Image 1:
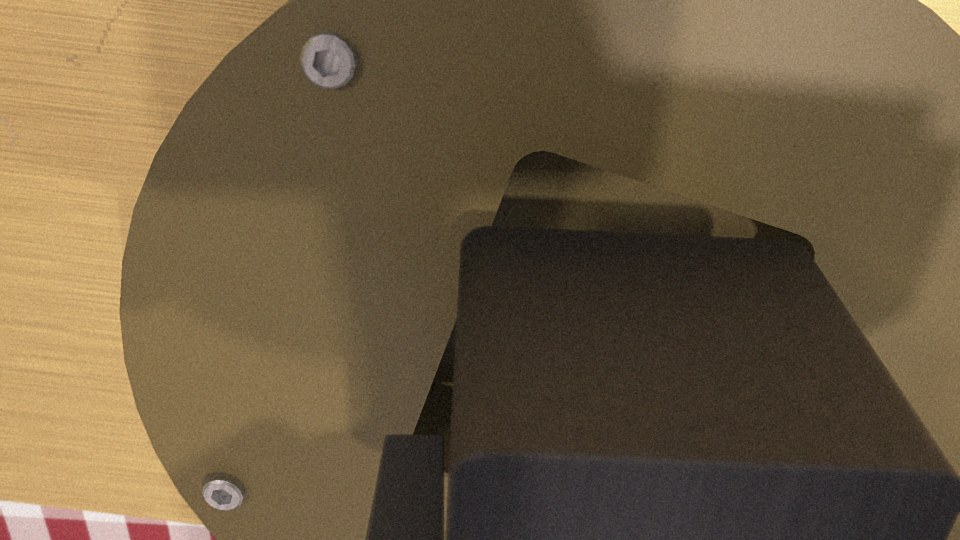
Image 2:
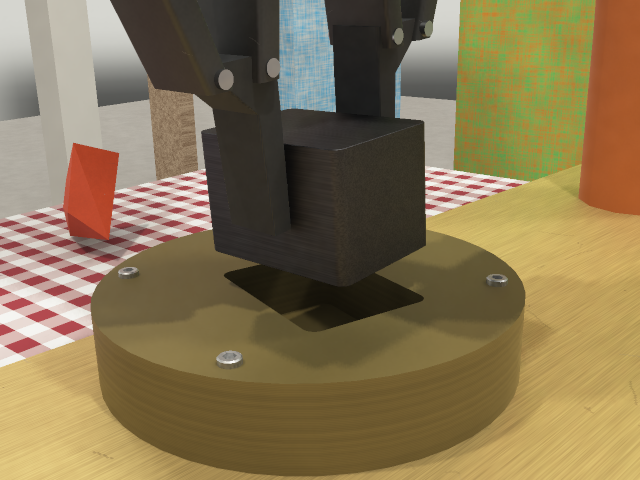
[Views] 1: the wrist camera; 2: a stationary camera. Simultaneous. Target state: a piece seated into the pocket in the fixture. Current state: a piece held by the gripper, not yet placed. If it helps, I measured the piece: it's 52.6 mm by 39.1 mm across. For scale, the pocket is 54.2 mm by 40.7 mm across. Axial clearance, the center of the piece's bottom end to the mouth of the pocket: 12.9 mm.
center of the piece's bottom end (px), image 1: (608, 417)
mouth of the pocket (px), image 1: (595, 361)
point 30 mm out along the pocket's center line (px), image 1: (613, 523)
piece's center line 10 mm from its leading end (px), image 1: (619, 473)
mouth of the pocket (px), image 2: (319, 285)
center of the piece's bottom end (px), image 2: (318, 246)
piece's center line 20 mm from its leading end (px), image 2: (314, 181)
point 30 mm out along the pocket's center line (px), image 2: (317, 190)
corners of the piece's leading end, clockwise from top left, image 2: (210, 249), (298, 214), (430, 243), (344, 289)
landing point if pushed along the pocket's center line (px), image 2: (319, 287)
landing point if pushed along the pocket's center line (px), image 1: (601, 357)
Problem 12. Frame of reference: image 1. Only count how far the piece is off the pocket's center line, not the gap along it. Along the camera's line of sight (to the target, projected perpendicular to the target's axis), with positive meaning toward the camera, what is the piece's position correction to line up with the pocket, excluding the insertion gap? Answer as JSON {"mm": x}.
{"mm": -0.6}
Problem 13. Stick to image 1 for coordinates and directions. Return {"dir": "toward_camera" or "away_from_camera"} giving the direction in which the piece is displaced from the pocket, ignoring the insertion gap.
{"dir": "toward_camera"}
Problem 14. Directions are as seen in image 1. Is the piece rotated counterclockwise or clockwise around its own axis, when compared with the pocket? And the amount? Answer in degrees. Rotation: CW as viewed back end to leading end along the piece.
15° counterclockwise
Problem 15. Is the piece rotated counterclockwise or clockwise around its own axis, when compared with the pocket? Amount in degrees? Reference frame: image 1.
15° counterclockwise
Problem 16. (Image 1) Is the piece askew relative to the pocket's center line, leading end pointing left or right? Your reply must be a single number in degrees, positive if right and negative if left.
-3
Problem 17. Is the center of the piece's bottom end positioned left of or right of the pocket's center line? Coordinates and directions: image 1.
right
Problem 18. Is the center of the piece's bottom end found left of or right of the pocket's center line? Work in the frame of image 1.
right
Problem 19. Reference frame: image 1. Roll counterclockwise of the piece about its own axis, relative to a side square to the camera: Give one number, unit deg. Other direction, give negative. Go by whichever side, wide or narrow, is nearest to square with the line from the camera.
-16
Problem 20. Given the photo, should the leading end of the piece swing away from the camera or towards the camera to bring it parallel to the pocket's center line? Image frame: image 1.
away
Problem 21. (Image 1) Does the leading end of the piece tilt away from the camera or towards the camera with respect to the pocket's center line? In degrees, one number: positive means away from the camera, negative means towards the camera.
-2
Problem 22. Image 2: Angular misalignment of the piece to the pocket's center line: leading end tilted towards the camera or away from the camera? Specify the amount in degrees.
1° away
